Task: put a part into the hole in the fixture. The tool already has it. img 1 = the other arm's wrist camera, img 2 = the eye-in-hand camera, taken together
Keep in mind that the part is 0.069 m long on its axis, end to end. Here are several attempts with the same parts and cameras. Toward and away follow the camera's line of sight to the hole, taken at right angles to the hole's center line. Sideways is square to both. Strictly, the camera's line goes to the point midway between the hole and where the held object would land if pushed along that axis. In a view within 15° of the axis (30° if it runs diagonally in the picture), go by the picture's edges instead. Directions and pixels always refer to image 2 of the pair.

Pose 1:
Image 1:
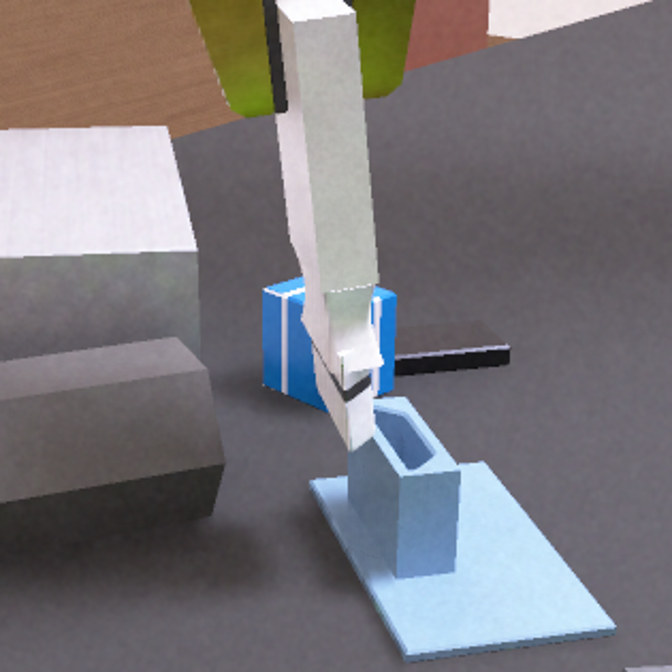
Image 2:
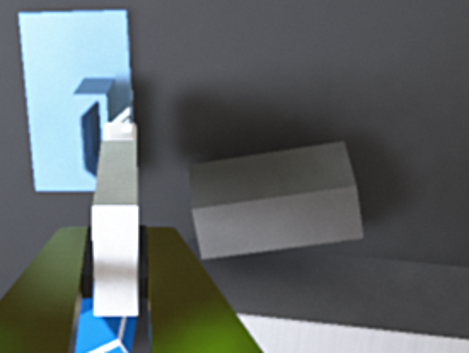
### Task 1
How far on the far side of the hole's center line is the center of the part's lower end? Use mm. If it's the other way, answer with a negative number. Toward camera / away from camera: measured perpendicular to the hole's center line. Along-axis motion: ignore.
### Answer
-4.1
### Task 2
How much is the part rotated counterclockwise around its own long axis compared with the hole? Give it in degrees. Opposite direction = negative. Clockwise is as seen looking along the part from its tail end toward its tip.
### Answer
-2.5
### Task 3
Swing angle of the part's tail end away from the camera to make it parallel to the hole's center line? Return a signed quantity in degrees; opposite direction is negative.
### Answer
3.4
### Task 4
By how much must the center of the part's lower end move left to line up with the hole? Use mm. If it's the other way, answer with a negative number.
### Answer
8.9
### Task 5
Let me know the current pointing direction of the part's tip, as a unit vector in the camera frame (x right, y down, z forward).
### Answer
[-0.01, -0.27, 0.96]

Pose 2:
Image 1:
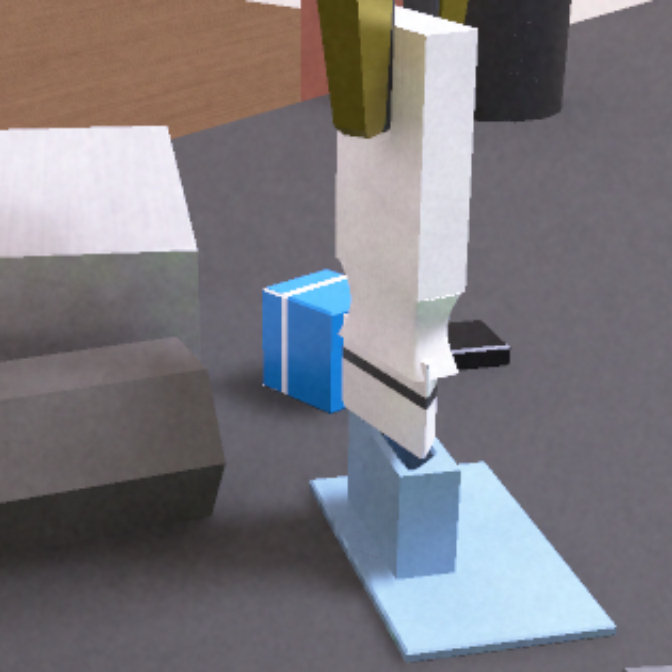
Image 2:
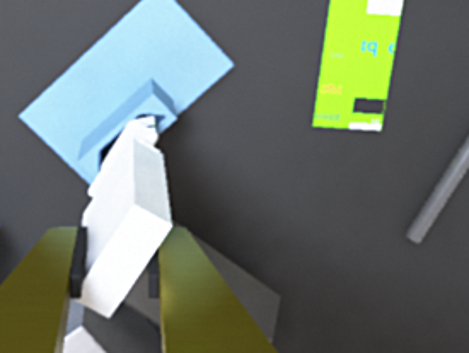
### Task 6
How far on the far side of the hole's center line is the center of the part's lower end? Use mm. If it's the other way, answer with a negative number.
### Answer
2.1
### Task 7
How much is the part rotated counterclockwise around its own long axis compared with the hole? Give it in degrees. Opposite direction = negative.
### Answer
15.6
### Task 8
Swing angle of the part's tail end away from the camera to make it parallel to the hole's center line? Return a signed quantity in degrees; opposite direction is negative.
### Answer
-0.3
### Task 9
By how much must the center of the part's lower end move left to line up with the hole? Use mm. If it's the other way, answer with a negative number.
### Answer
-0.9
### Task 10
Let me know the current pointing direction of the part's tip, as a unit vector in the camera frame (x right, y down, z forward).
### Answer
[-0.02, -0.27, 0.96]

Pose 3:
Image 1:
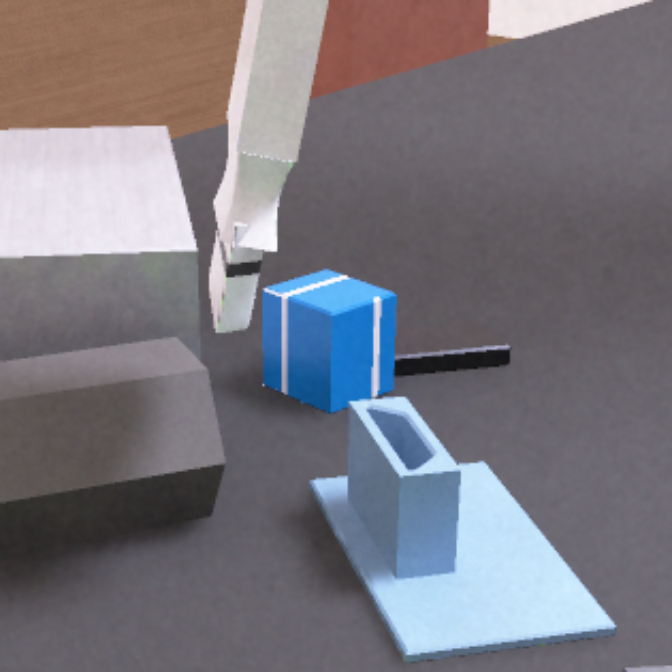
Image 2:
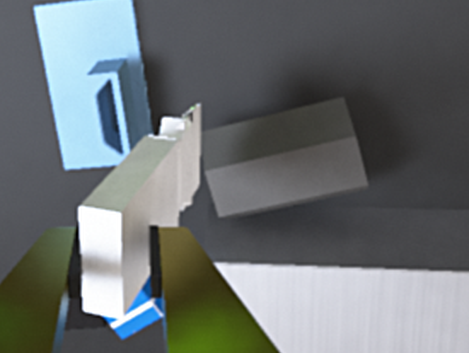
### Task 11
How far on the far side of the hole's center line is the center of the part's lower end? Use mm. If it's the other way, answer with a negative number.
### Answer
-12.7
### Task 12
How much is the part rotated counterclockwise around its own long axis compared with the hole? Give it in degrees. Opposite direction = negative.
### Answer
-8.3
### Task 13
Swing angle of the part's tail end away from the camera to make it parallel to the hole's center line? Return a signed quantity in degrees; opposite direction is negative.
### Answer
-5.8
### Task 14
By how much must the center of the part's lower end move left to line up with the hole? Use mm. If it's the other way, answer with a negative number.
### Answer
27.1
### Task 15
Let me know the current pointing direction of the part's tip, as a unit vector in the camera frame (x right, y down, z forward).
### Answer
[0.34, -0.30, 0.89]

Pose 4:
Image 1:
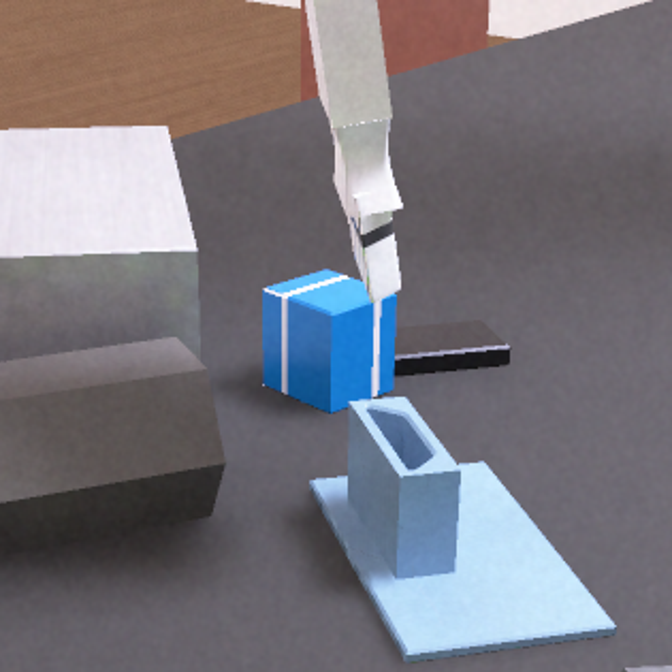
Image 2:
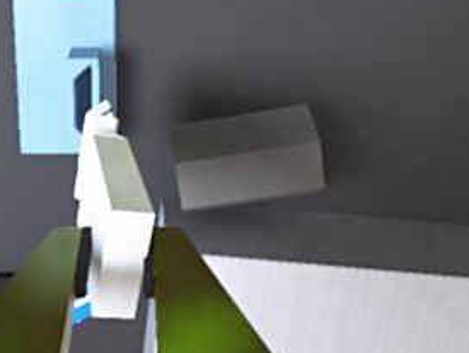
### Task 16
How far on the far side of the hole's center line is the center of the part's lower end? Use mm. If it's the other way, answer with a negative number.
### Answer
1.5
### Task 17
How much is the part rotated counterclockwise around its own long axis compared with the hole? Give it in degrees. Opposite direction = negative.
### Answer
-9.8
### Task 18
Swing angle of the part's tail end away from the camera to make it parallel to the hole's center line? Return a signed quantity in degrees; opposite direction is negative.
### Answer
-1.7
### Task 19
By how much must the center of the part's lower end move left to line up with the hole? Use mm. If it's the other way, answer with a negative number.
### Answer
4.8
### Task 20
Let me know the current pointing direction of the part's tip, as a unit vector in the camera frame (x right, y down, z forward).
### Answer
[-0.16, -0.32, 0.93]
